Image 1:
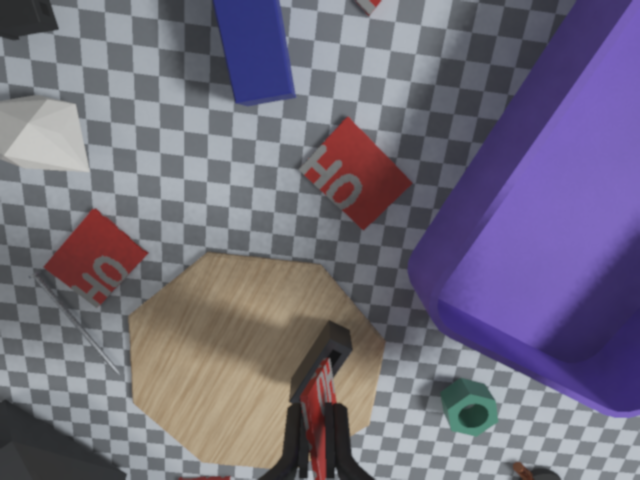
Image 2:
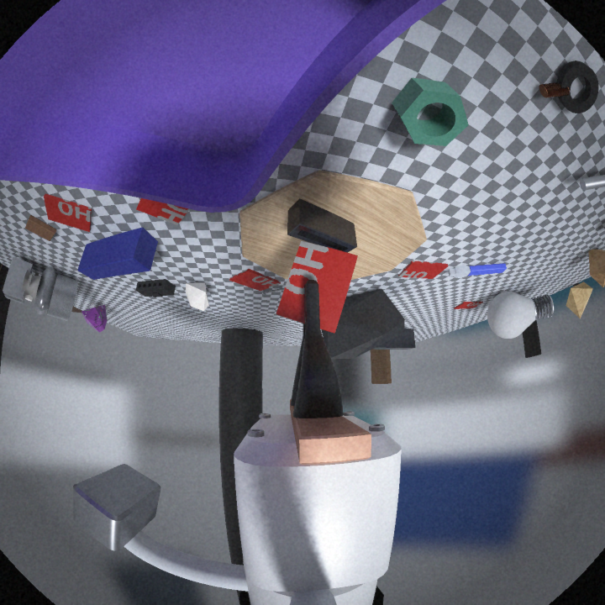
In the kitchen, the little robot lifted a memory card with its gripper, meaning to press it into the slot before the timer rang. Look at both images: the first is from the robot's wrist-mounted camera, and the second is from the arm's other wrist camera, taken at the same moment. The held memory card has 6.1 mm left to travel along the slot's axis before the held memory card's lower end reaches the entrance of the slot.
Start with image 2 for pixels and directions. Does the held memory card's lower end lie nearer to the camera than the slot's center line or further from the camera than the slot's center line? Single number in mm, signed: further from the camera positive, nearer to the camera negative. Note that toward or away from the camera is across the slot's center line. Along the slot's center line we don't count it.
-4
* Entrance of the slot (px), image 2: (324, 241)
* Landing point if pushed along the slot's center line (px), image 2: (328, 236)
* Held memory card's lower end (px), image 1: (332, 392)
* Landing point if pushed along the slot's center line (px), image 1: (331, 380)

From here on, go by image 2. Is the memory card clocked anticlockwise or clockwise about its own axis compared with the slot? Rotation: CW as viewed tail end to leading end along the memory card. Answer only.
Anticlockwise
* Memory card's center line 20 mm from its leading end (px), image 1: (320, 419)

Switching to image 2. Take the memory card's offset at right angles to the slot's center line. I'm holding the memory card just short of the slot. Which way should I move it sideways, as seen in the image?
Left.

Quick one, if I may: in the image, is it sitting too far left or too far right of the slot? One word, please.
right

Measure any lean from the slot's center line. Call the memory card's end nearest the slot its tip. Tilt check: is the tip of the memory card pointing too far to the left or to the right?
right

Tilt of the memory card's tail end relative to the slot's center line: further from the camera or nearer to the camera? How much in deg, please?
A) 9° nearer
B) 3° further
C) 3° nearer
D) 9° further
D

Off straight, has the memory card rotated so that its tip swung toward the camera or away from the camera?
Toward the camera
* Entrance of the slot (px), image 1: (319, 377)
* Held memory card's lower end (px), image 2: (329, 248)

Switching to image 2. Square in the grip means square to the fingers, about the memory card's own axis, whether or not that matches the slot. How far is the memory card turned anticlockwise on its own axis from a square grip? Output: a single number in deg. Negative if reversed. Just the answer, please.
10
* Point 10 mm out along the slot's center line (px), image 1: (319, 397)
